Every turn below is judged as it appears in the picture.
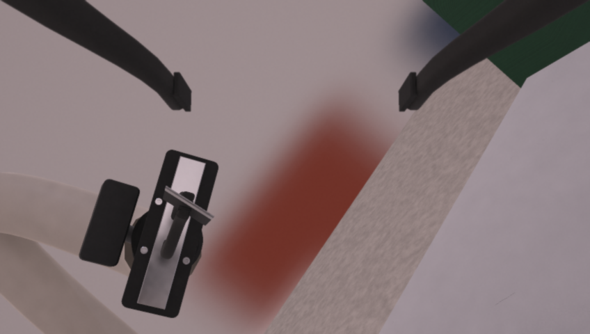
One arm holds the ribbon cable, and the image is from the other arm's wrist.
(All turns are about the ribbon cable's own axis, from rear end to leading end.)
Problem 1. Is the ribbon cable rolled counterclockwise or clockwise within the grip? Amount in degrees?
clockwise, 17.4 degrees
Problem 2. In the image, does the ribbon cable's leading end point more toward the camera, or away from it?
toward
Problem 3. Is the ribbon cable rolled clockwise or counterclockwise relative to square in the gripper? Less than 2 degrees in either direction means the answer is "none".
clockwise
